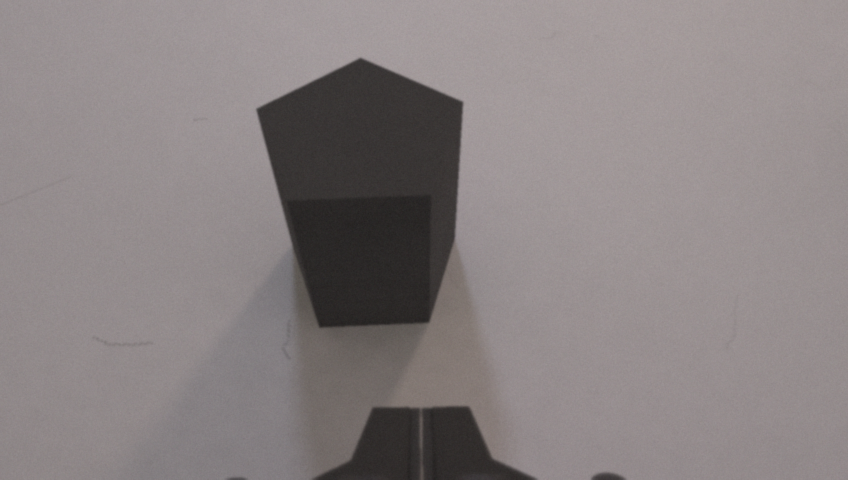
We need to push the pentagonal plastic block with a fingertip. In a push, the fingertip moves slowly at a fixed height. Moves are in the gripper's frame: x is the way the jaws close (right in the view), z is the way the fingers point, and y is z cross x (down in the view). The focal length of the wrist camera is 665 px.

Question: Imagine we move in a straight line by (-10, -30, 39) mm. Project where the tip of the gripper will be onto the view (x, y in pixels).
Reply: (370, 205)

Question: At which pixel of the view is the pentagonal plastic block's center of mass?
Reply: (367, 204)

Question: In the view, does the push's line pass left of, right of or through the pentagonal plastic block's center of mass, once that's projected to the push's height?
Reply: Through it

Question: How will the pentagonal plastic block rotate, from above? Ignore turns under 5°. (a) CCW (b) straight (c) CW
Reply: b

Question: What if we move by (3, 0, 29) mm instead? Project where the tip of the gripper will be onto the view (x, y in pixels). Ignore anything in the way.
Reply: (436, 365)
